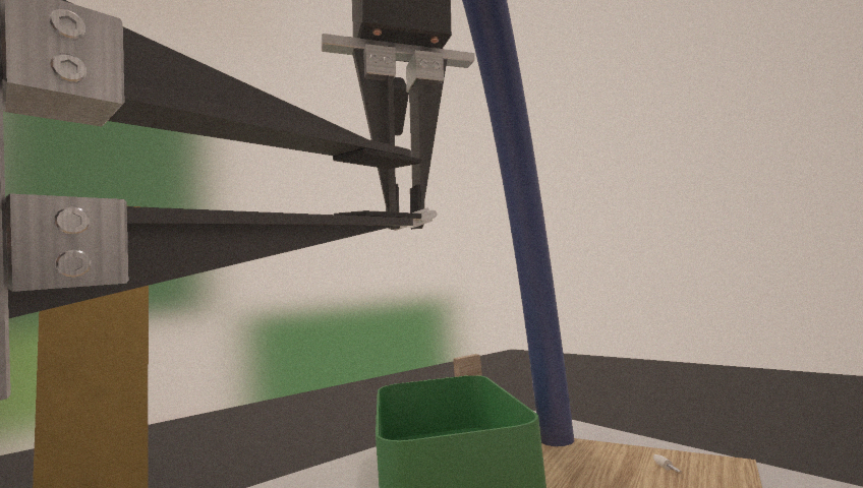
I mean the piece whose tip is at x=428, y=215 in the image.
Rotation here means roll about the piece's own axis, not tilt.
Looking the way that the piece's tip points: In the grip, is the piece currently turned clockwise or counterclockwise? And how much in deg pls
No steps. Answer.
Clockwise, 17.4°
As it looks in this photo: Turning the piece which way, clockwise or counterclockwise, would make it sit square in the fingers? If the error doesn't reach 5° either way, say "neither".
Clockwise
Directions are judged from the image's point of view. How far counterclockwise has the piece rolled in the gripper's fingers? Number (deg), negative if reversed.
17.4
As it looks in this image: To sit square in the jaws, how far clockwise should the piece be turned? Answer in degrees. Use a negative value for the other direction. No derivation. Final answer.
17.4
